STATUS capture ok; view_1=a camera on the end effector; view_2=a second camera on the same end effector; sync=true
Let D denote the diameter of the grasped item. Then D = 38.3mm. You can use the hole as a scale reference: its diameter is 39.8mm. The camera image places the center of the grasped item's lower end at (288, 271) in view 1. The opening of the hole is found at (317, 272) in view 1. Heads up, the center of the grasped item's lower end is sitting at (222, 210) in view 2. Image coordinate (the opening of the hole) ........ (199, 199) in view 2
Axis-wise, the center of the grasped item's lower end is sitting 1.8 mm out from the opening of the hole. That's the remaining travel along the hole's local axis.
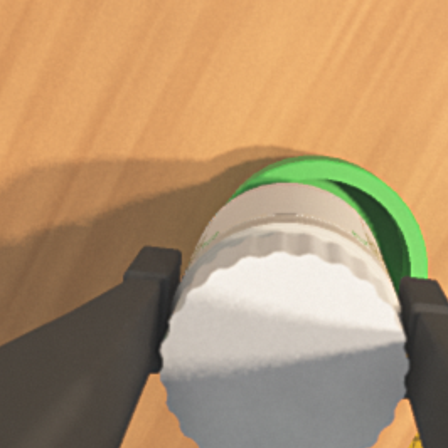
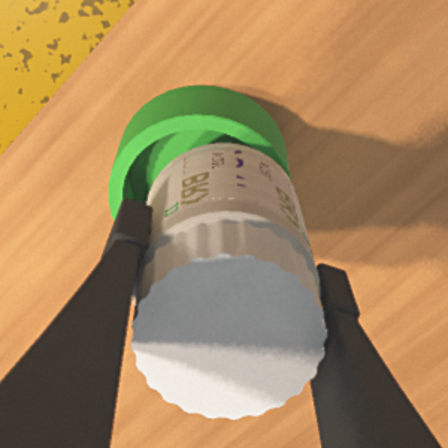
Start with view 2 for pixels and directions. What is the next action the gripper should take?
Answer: Tilt the grasped item's tail end 5 degrees to the far side, pivoting on its leading end. Shift the grasped item 6 mm left and 2 mm to the near side. Then push it straight in.

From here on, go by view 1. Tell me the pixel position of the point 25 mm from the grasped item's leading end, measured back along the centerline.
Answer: (287, 312)

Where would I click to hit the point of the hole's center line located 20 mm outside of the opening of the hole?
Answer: (320, 294)

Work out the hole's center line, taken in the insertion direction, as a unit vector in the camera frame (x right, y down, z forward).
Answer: [-0.08, -0.19, 0.98]

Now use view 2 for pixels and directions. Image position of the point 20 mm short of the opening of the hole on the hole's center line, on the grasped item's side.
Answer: (196, 246)

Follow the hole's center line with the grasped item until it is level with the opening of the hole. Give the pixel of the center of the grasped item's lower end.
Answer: (222, 206)

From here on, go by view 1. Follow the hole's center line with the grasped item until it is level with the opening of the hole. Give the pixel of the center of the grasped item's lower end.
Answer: (288, 270)

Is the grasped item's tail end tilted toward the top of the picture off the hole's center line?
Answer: no
